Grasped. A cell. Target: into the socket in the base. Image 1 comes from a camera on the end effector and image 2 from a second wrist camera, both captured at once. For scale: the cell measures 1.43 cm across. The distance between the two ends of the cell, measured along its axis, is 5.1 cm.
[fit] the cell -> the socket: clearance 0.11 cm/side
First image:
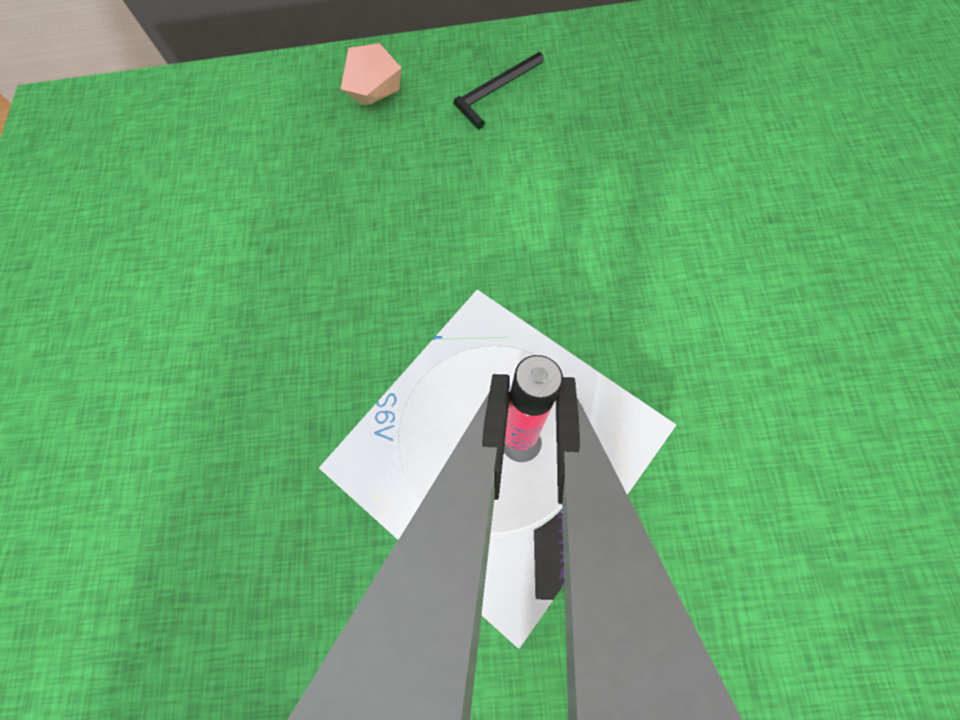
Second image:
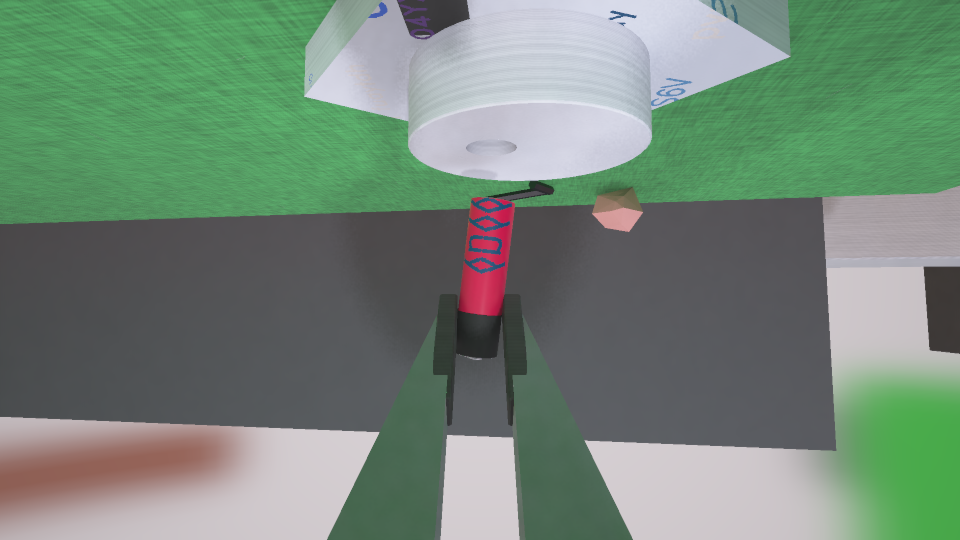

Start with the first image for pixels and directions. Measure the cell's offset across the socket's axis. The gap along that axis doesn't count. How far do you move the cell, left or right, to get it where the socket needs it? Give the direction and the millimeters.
0.6 mm right

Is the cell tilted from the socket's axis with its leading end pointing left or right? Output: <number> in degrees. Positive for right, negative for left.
-7

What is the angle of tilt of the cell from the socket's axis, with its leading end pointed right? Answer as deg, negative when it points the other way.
-7

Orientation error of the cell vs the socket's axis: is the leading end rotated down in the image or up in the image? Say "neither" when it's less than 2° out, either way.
down

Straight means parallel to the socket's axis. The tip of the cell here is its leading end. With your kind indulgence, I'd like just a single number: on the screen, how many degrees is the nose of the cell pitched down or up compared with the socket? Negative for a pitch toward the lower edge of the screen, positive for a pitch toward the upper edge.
-5°
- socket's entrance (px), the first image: (521, 441)
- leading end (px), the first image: (519, 432)
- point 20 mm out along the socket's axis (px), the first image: (521, 429)
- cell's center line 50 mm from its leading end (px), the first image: (538, 376)
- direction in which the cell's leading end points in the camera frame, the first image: [-0.05, 0.45, 0.89]
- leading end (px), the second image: (493, 200)
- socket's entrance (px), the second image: (491, 148)
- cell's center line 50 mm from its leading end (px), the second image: (475, 354)
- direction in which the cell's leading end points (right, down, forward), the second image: [0.12, -0.99, -0.01]
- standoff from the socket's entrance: 17.4 mm
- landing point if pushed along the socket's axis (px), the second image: (493, 147)
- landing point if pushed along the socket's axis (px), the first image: (519, 442)
